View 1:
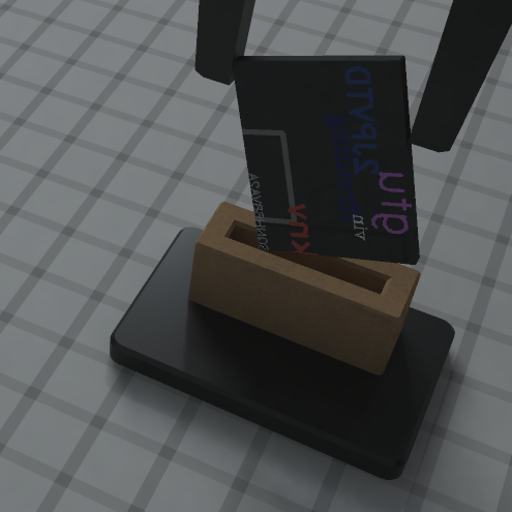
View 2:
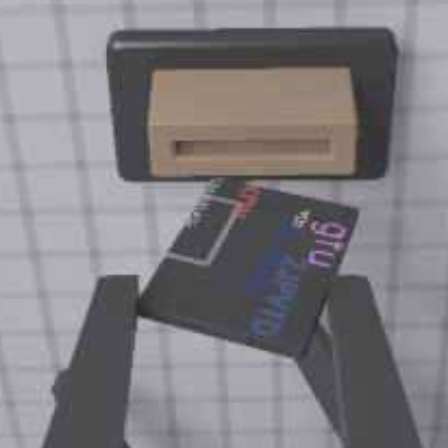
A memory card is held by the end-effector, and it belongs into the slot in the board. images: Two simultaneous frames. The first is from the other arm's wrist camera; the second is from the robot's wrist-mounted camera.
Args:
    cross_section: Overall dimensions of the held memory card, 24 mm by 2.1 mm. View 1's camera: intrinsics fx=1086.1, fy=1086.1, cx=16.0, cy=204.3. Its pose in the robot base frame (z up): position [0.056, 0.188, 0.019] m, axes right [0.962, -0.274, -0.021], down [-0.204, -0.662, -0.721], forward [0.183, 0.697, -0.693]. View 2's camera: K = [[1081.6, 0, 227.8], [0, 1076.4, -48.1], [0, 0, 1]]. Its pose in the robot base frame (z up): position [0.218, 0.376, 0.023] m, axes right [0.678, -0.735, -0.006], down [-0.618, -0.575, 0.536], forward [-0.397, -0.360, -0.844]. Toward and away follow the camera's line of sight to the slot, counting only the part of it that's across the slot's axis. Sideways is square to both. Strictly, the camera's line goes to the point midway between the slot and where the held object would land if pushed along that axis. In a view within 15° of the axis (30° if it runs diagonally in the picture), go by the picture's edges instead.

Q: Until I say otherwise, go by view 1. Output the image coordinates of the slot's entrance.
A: (306, 256)

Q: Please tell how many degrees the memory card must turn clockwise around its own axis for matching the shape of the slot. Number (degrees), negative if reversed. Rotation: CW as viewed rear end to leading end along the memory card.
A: -0.5

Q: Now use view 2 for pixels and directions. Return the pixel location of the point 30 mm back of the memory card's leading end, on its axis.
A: (221, 323)

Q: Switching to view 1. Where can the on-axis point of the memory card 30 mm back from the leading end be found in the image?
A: (316, 71)

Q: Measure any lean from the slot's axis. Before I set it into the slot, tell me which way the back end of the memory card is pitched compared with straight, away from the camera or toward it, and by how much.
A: Away from the camera by 12.0°

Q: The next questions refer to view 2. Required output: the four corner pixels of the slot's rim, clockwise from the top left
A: (175, 143), (330, 141), (330, 157), (176, 158)

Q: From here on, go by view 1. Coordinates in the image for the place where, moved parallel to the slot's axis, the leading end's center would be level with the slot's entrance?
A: (328, 283)

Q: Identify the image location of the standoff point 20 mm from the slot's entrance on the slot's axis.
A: (328, 163)

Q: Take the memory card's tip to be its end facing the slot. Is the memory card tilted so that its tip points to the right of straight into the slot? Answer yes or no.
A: yes

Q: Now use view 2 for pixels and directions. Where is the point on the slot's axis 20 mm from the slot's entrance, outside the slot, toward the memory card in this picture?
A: (254, 243)

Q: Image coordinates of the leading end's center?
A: (285, 196)

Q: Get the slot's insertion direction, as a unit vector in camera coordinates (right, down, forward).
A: [0.01, -0.54, 0.84]

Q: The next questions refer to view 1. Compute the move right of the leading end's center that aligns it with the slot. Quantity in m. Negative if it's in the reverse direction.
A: -0.004

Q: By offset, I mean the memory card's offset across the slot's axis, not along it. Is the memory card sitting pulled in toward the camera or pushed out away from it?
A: Pulled in toward the camera, 5 mm.

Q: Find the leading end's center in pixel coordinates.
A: (336, 253)

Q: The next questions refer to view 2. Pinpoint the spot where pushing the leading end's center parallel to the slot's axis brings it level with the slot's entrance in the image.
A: (283, 167)

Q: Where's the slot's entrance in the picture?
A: (253, 150)

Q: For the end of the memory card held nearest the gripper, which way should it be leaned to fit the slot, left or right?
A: right

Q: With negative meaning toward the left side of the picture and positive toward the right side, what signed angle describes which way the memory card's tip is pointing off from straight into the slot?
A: +18.6°

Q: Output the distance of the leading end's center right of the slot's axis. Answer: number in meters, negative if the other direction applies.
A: 0.005

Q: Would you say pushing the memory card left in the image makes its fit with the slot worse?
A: No
